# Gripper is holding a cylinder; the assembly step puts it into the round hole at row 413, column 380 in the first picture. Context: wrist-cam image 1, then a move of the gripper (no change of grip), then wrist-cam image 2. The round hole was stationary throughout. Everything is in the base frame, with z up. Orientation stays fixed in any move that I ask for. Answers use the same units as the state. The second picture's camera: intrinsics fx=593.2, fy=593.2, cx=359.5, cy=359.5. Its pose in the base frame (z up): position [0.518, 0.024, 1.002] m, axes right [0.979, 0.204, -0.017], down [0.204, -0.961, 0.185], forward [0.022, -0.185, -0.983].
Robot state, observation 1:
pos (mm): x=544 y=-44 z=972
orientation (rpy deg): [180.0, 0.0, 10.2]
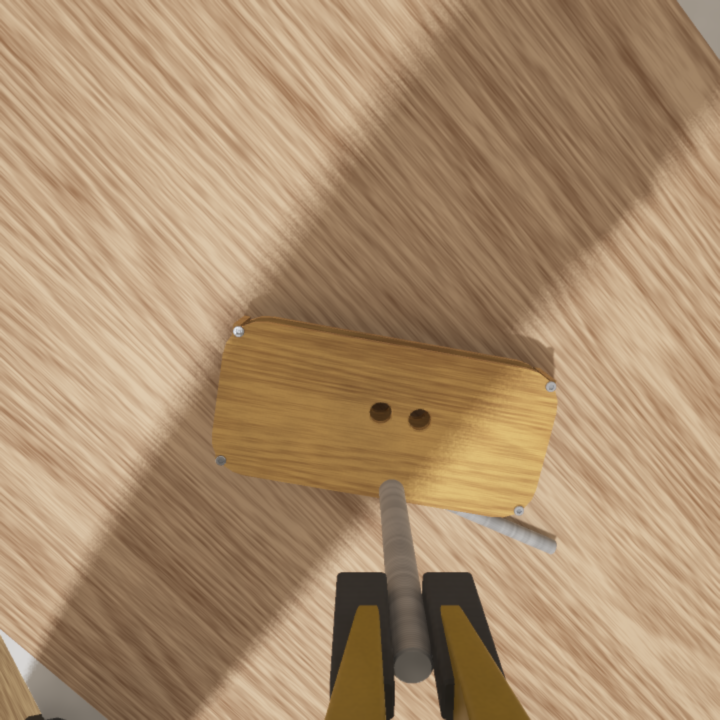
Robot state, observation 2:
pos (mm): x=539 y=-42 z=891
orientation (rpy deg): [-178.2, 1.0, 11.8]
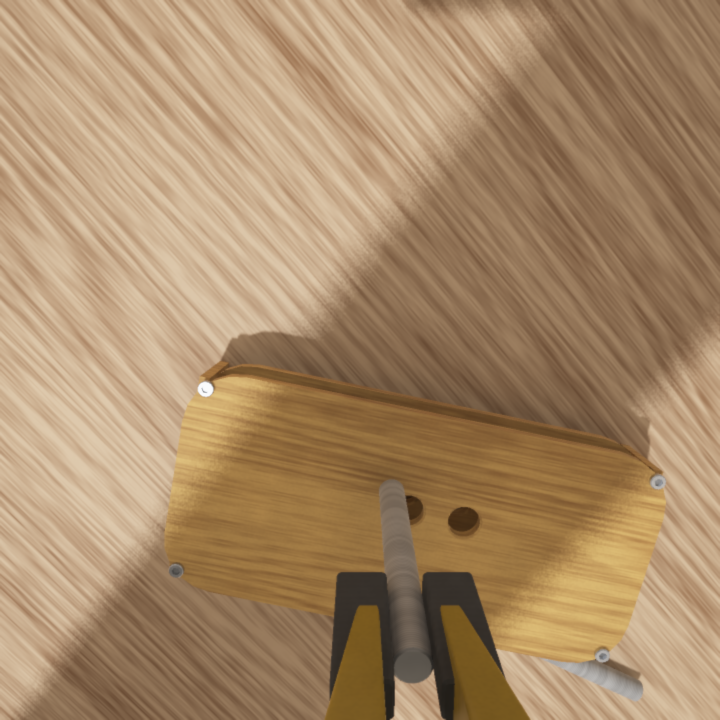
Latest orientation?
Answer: [-178.2, 1.0, 11.8]
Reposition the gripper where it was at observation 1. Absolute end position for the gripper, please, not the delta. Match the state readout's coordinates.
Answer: x=544 y=-44 z=972
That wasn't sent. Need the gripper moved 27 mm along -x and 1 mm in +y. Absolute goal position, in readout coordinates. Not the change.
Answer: x=512 y=-41 z=891
